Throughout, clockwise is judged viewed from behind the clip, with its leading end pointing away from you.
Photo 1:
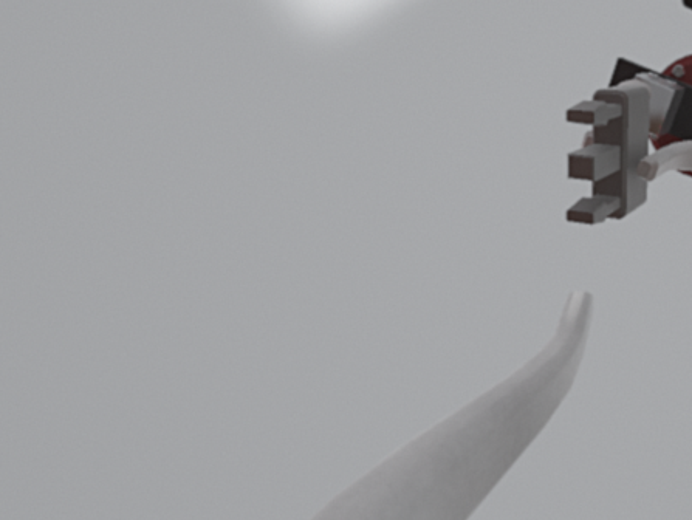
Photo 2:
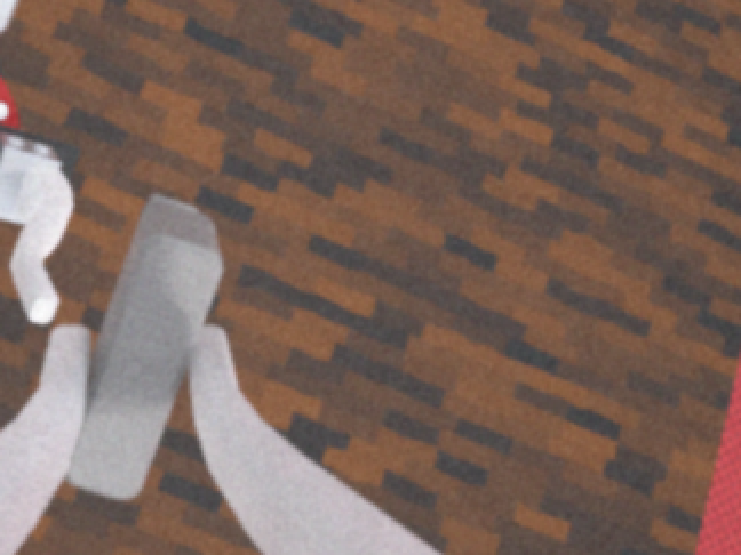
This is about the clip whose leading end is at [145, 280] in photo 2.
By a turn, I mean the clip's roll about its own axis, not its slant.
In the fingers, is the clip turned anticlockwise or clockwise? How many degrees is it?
clockwise, 19 deg
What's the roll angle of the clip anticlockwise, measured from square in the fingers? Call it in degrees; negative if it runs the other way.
-19
